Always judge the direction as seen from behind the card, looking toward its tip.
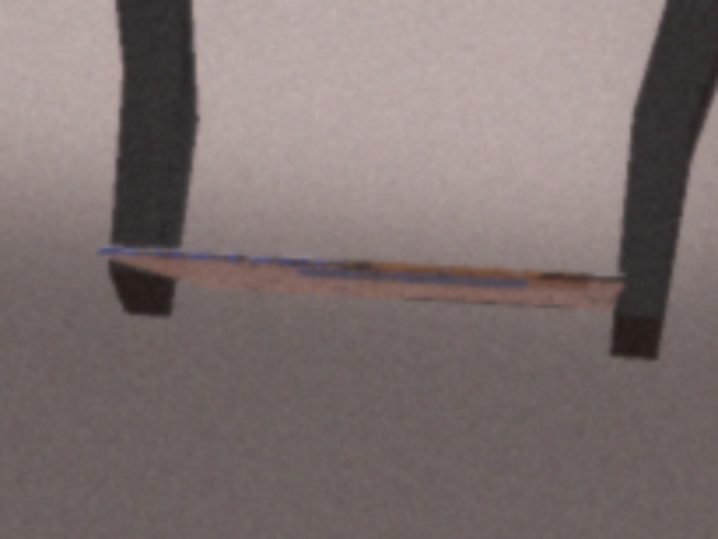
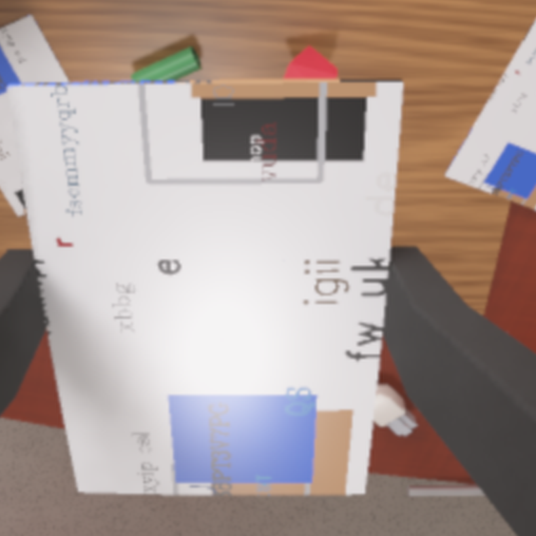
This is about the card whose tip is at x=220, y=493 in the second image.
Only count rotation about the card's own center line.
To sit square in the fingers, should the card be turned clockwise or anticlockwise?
anticlockwise

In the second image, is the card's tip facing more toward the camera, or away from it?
away

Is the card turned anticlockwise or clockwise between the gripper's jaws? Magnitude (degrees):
2° clockwise
